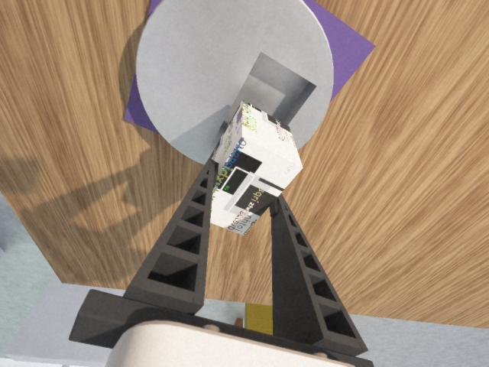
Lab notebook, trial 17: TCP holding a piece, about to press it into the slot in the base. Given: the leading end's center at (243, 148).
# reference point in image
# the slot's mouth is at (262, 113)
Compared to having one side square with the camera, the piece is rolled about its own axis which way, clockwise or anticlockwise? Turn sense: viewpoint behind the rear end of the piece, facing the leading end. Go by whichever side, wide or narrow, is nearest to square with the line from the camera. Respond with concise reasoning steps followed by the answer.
Across its leading end, its midline runs from (220, 137) to (264, 159)
Square to the camera, that would run from (218, 148) to (268, 149)
So it's rolled about 30° clockwise
Final answer: Clockwise
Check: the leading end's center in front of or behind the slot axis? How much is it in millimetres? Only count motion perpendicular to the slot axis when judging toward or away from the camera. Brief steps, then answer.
Leading end at (243, 148), slot at (262, 113)
Gap along the axis ≈ 12.0 mm
Pushed straight in, it lands at (244, 139)
Its miss has a component of 26.3 px away from the viewer
Scale that way ≈ 1.29 px/mm
Offset = 26.3 / 1.29 = 20.4 mm
Final answer: Behind, 20.4 mm
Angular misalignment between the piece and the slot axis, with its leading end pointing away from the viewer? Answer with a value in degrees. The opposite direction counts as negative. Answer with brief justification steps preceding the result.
If it were straight, the piece would be seen about 34° from end-on
It's seen about 30° from end-on
Its rear end leans 34 - 30 = 4° toward the viewer, so its leading end points away from the viewer
Final answer: 4
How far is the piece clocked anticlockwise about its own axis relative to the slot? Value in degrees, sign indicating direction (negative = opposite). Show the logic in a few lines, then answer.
Across its leading end, its midline runs from (220, 137) to (264, 159)
Matched to the slot, that would run from (220, 138) to (265, 159)
So it's rolled about 2° clockwise
Final answer: -2
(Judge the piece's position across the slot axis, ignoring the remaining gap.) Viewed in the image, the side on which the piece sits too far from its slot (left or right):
Left
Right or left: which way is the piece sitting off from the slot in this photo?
left
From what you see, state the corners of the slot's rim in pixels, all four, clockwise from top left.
(260, 51), (316, 86), (263, 158), (215, 136)
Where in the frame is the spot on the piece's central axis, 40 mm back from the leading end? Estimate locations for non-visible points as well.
(243, 184)
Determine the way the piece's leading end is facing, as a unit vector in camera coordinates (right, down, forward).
[0.00, -0.61, 0.79]
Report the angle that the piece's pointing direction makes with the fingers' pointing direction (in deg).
0°
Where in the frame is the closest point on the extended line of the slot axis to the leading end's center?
(262, 122)
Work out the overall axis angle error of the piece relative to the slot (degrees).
5°
